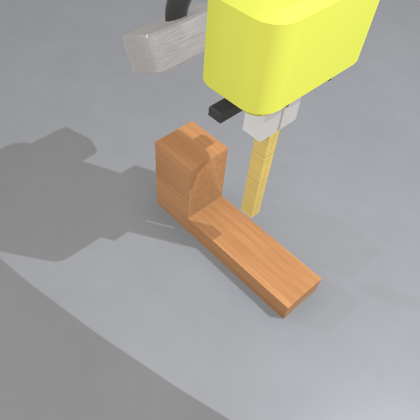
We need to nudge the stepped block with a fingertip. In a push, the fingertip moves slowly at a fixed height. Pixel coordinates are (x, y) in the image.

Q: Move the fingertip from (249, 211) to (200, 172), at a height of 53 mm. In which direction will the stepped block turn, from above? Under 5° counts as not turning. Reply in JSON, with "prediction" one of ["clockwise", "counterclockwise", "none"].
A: {"prediction": "none"}
